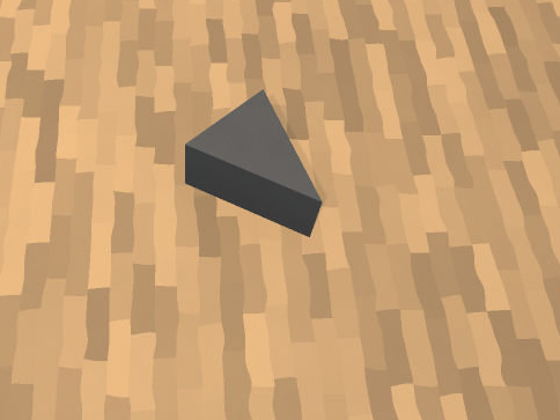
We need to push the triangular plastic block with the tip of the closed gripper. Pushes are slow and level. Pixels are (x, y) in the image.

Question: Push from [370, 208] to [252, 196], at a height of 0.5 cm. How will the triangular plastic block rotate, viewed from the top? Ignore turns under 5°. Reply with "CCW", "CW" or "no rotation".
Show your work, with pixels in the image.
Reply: In the image, it goes mostly left.
The center of mass is at [252, 163]. Projected to the push's height, it's at [250, 175].
The push's line passes below the center of mass.
Pushing left, below the center of mass, turns it clockwise.
Answer: CW
